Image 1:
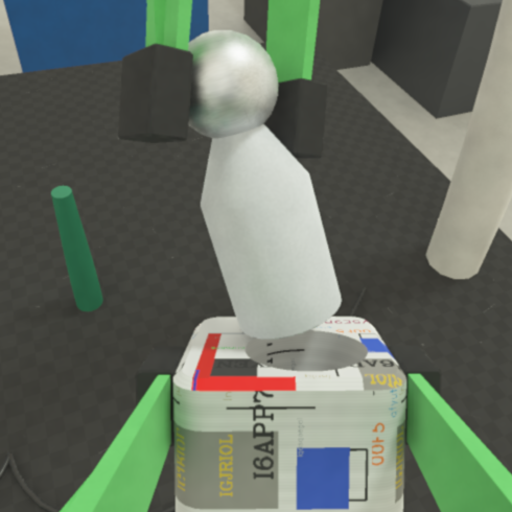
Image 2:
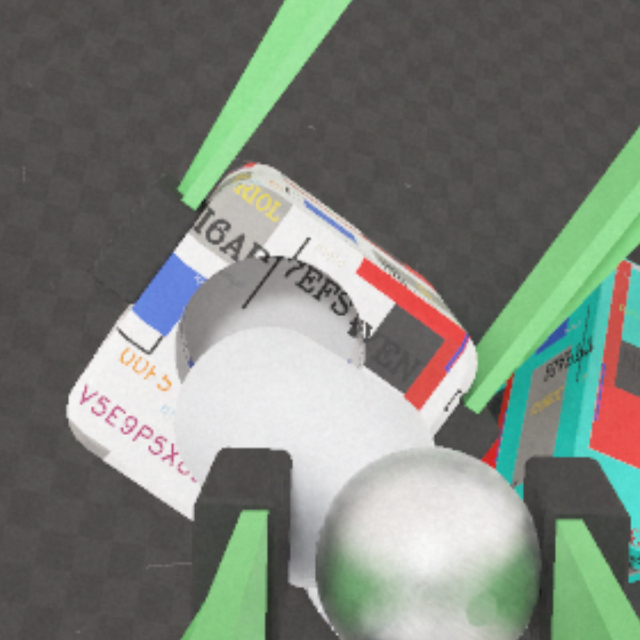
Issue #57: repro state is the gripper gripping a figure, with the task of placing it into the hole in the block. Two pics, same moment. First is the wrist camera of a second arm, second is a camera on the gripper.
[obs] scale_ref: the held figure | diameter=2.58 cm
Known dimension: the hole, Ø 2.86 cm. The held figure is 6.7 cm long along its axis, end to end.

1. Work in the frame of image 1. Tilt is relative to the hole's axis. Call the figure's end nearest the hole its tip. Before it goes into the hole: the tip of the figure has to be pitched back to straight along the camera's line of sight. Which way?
Toward the lens
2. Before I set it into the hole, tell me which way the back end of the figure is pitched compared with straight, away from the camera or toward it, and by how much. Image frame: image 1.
Toward the camera by 11.5°
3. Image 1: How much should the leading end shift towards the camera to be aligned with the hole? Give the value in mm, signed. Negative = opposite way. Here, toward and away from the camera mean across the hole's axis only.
6.9
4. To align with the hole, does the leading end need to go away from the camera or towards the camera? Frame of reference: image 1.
towards
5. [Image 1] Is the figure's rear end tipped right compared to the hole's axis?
no
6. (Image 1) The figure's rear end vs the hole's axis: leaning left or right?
left
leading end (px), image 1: (290, 311)
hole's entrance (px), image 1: (306, 348)
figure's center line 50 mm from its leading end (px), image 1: (232, 112)
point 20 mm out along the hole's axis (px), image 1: (306, 264)
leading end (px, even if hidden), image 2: (260, 413)
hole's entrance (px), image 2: (270, 349)
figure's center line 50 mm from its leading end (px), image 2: (404, 541)
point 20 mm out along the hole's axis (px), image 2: (269, 383)
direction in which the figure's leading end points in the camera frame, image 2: [-0.40, -0.09, 0.91]
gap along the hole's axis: 6.9 mm
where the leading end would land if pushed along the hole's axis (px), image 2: (260, 400)
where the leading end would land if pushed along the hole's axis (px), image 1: (290, 338)
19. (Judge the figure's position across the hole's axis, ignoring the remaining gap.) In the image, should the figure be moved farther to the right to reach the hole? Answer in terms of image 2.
Yes
